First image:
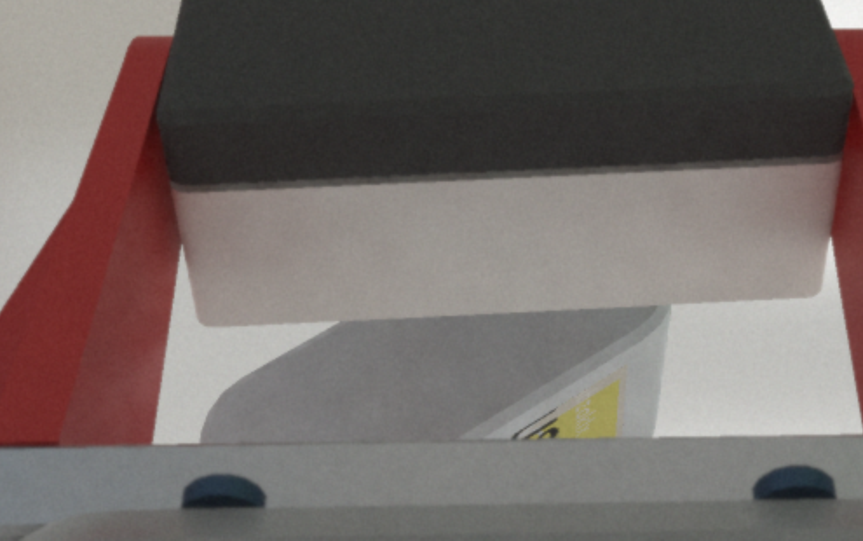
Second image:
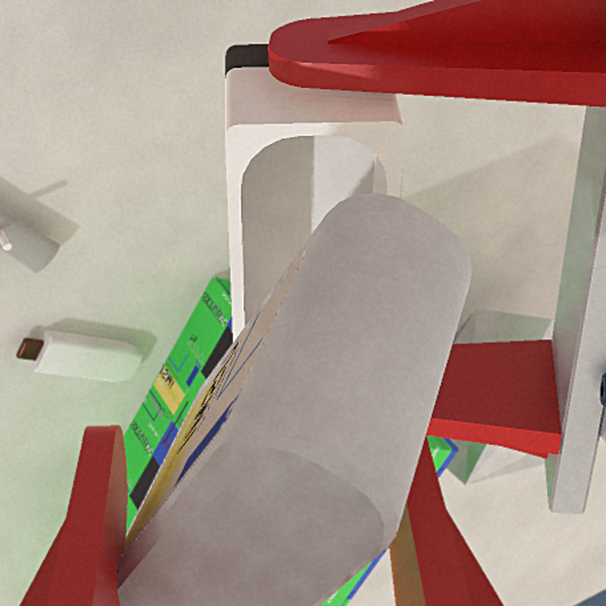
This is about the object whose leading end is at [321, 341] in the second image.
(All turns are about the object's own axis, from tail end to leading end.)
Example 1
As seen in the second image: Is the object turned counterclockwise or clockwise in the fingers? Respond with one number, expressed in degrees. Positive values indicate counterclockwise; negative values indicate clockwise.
-28
